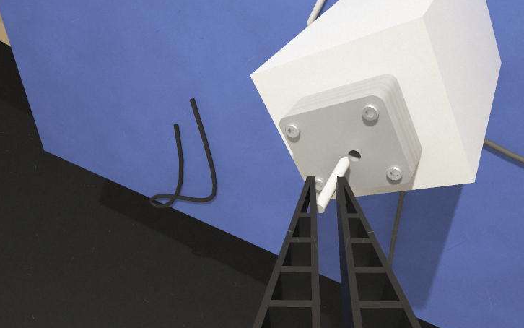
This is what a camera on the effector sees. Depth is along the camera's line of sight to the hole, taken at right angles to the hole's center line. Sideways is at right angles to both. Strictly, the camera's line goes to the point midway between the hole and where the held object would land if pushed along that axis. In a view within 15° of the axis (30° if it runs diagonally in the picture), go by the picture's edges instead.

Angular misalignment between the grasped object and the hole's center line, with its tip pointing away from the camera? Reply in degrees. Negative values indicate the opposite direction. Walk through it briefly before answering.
If it were straight, the grasped object would be seen about 39° from end-on
It's seen about 44° from end-on
Its back end leans 44 - 39 = 5° away from the camera, so its tip points toward the camera
=> -5

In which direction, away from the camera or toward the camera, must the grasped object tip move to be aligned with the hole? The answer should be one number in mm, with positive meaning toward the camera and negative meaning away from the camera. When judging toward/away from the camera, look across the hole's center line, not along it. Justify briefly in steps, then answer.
Tip at [346, 158], hole at [354, 155]
Gap along the axis ≈ 0.2 mm
Pushed straight in, it lands at [347, 158]
Its miss has a component of 5.7 px away from the camera
Scale that way ≈ 2.13 px/mm
Offset = 5.7 / 2.13 = 2.7 mm
=> 2.7

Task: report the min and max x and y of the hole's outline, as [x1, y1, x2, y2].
[348, 150, 360, 161]

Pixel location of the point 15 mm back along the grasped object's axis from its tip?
[332, 184]

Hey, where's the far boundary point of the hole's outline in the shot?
[351, 160]

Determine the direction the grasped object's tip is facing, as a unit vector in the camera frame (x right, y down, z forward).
[0.41, -0.64, 0.65]

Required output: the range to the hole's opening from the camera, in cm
16.6 cm

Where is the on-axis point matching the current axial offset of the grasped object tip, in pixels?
[354, 156]
